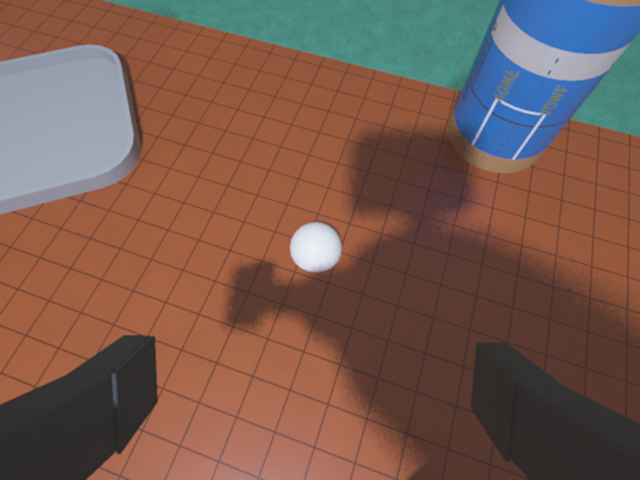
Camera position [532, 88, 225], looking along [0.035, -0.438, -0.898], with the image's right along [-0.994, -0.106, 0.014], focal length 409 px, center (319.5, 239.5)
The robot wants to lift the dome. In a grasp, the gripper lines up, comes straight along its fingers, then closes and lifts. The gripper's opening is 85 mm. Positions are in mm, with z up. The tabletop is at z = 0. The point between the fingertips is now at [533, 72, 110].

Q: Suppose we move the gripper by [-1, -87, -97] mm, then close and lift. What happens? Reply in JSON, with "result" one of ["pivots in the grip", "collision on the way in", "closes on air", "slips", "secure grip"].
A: {"result": "slips"}

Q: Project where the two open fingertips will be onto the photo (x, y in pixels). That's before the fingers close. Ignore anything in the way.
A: [259, 238] and [407, 242]
